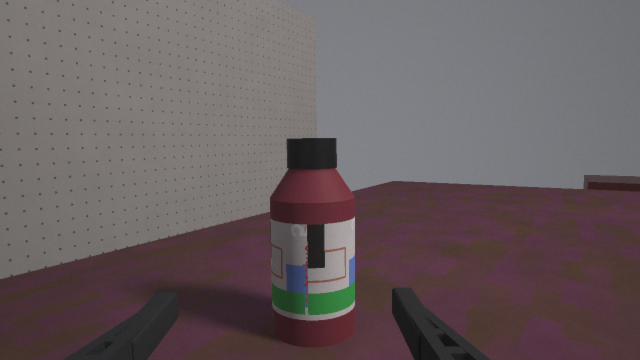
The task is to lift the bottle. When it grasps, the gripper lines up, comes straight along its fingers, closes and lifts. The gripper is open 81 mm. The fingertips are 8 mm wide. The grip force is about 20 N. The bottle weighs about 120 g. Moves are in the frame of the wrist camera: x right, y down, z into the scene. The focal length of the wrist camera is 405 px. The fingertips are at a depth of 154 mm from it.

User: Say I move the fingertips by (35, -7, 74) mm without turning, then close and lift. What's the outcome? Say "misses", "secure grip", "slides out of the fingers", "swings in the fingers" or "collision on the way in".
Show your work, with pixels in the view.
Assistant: Open fingertips: (286, 251) and (430, 249)
Their height above the table: 47 mm
Way in: a finger hits the bottle at (283, 265).
Answer: collision on the way in
